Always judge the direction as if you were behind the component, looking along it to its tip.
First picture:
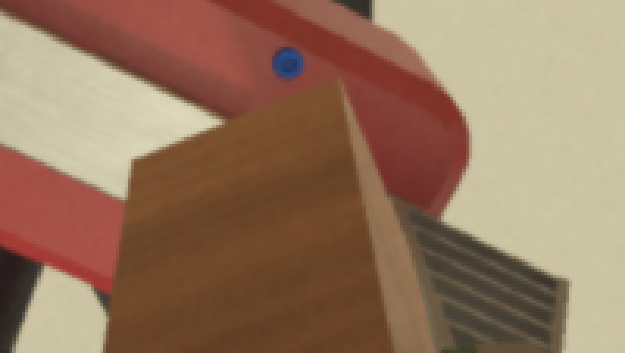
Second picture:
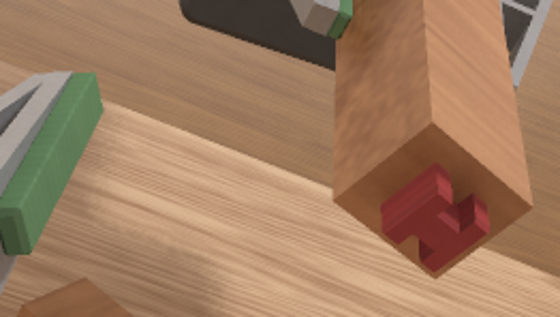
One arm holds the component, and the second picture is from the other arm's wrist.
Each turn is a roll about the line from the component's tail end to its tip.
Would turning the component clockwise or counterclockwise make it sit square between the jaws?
Clockwise
